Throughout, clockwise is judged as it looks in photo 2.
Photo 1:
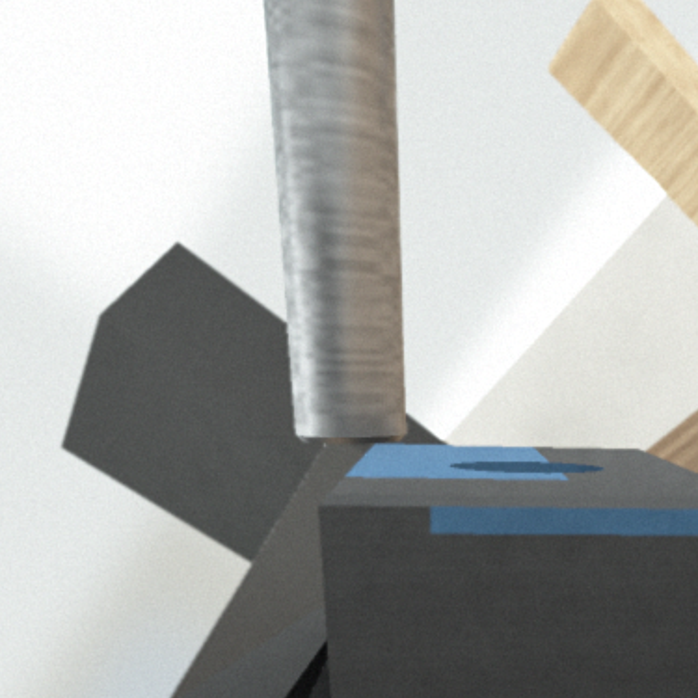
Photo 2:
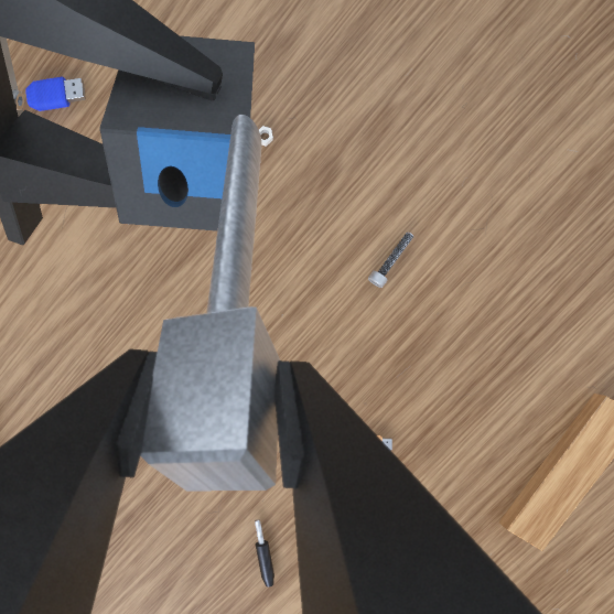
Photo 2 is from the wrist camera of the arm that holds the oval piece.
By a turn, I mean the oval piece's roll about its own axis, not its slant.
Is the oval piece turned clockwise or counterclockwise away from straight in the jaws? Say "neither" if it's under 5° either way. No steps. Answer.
Counterclockwise
